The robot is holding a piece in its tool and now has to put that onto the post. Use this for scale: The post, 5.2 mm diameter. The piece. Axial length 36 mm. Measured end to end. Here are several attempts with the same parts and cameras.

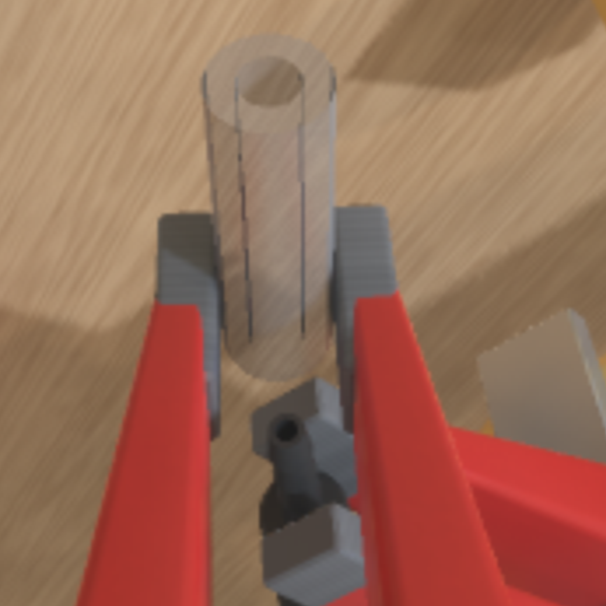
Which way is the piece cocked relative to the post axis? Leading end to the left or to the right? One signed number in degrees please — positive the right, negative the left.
-5
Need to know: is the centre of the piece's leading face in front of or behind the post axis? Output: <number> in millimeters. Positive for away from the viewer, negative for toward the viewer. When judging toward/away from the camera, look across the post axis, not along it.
-0.8
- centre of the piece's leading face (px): (277, 331)

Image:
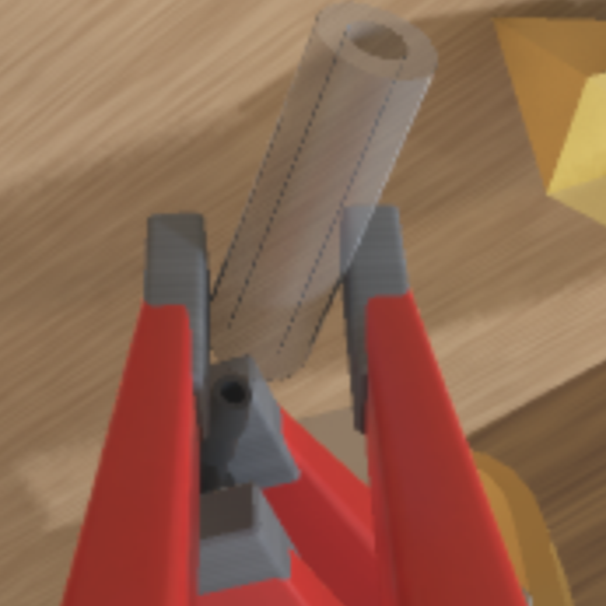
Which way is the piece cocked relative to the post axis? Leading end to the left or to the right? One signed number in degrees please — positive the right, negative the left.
-1
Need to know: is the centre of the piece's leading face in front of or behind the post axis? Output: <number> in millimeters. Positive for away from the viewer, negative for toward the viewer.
0.0
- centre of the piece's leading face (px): (255, 336)

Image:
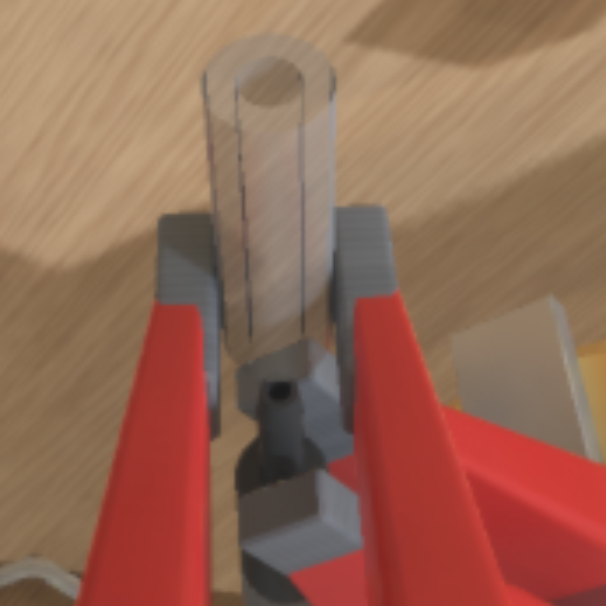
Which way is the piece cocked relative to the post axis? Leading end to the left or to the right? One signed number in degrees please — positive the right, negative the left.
0
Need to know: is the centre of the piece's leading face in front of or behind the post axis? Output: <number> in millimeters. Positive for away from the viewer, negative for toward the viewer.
0.0
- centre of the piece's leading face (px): (277, 331)

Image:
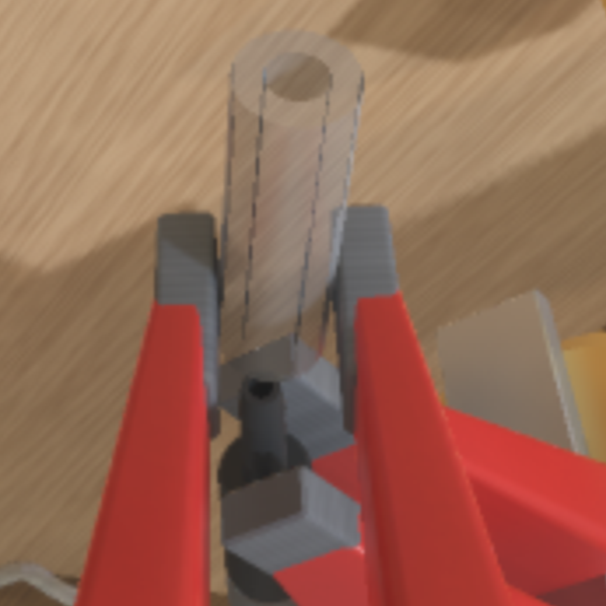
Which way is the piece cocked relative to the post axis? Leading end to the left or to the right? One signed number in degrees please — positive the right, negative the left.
-5
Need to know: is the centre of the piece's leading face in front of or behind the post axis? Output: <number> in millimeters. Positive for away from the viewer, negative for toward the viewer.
+0.3
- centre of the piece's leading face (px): (270, 332)

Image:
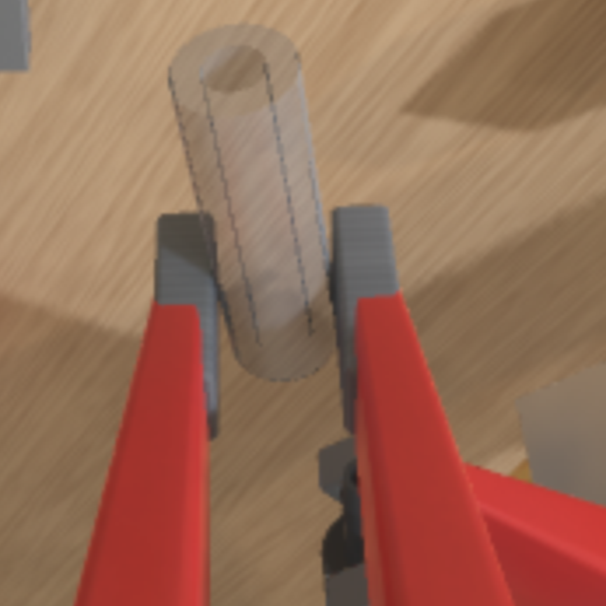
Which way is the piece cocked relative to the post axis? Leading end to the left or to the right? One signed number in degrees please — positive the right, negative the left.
+3
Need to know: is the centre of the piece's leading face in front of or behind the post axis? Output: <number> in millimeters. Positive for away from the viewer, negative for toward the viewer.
0.0
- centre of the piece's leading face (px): (284, 333)
